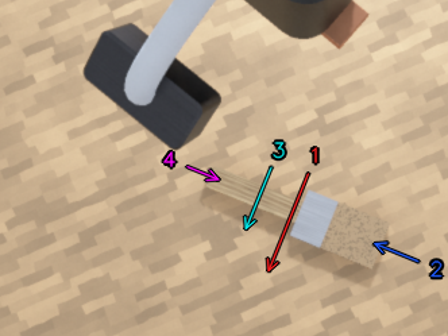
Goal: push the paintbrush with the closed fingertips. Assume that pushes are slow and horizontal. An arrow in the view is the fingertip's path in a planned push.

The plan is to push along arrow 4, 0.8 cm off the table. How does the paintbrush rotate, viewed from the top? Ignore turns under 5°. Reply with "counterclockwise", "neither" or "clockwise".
neither
